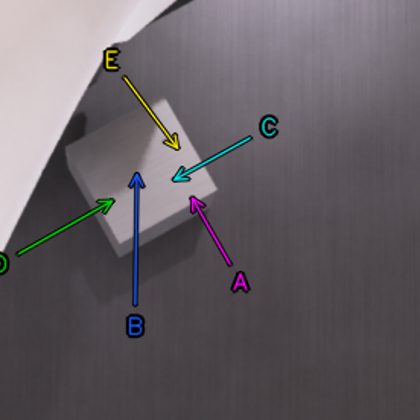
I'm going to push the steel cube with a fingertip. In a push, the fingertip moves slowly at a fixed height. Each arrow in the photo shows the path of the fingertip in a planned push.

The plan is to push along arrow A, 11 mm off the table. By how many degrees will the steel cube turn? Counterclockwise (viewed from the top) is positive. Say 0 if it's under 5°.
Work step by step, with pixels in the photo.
The push goes from (230, 264) to (192, 198).
In the photo, it goes mostly up.
The center of mass is at (140, 178). Projected to the push's height, it's at (139, 183).
The push's line passes right of the center of mass.
Pushing up, right of the center of mass, turns it counterclockwise.
Answer: 10
